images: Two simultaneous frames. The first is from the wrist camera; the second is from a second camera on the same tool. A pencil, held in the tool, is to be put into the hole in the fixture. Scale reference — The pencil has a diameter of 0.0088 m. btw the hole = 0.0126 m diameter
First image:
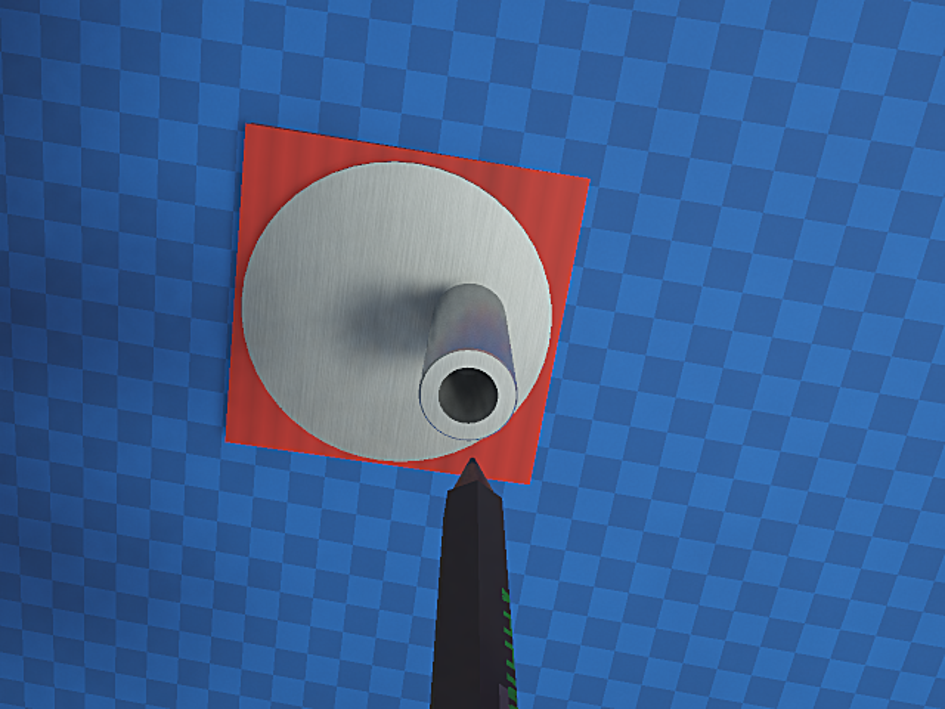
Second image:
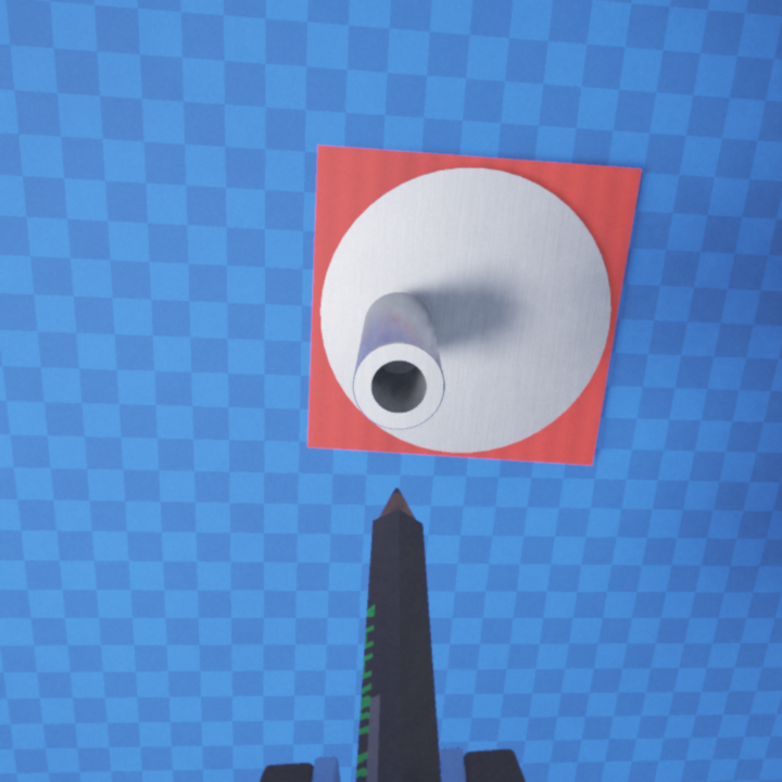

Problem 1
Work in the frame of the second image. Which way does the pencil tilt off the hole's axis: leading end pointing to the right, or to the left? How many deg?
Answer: 0°
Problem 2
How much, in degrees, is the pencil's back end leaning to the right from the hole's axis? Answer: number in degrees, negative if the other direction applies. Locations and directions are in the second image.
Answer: 0
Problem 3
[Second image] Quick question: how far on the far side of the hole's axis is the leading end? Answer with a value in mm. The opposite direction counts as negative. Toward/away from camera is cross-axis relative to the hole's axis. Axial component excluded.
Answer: 5
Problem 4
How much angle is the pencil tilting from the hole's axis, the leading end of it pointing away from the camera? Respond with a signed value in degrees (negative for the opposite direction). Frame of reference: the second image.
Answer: 0
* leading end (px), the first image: [472, 459]
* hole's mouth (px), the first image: [468, 395]
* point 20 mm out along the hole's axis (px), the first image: [467, 434]
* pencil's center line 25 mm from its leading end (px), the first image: [472, 546]
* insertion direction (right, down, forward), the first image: [0.00, -0.31, 0.95]
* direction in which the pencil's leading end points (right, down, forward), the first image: [0.00, -0.31, 0.95]
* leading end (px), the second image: [396, 489]
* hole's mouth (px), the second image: [398, 387]
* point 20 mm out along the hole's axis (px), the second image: [399, 418]
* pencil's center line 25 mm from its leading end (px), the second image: [396, 570]
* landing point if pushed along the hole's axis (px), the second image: [396, 408]
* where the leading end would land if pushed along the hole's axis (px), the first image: [472, 372]
